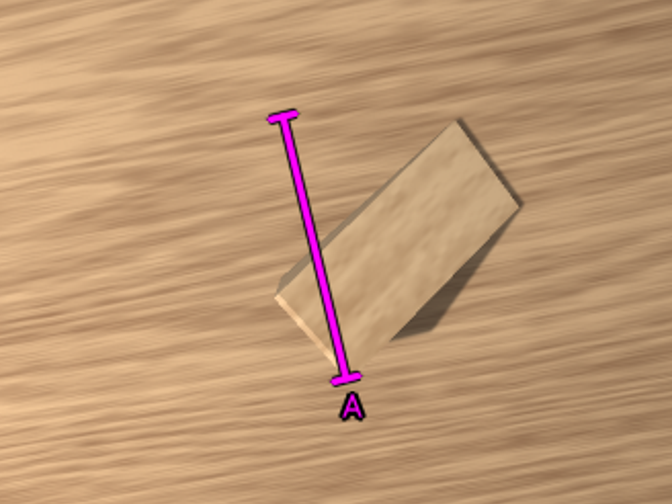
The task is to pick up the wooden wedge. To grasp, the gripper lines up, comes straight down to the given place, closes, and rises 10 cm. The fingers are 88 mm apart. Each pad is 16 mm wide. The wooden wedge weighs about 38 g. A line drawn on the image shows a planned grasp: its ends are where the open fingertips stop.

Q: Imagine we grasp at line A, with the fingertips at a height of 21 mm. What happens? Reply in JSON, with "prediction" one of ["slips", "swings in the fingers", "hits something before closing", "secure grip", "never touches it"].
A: {"prediction": "secure grip"}
